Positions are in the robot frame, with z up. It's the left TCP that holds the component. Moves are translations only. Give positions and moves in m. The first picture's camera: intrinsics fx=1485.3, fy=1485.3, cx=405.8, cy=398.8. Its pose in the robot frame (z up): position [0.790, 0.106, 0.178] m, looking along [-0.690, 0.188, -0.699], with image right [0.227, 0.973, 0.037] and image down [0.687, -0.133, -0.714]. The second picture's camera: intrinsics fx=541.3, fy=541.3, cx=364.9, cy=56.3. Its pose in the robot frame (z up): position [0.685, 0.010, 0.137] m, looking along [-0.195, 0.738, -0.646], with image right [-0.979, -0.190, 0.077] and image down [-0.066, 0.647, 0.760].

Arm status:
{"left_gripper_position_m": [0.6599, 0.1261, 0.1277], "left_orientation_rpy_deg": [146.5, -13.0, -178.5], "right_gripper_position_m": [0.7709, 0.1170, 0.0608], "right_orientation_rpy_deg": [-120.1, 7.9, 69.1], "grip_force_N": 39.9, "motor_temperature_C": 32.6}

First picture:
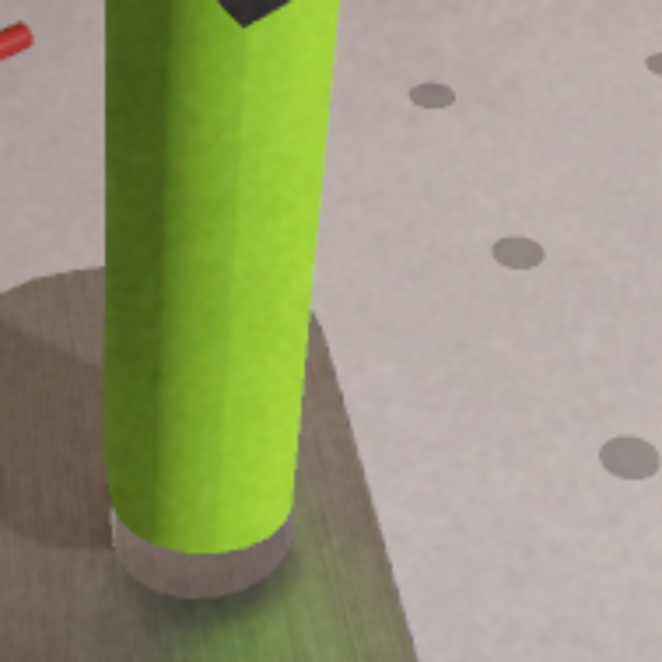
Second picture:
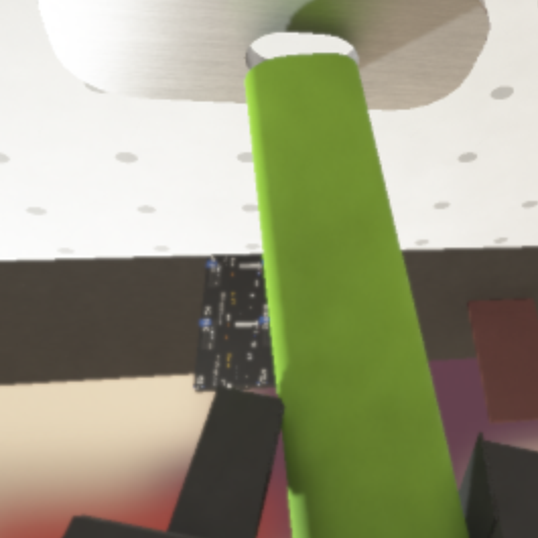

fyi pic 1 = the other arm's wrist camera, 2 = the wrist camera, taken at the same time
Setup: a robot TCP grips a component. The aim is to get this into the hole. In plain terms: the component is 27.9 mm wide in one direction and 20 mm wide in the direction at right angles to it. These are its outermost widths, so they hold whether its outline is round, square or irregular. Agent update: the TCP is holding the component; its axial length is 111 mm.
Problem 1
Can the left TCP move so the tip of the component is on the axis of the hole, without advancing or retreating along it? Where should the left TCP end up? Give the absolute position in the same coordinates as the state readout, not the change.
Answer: [0.6599, 0.1261, 0.1277]
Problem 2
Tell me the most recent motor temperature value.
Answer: 32.6 C
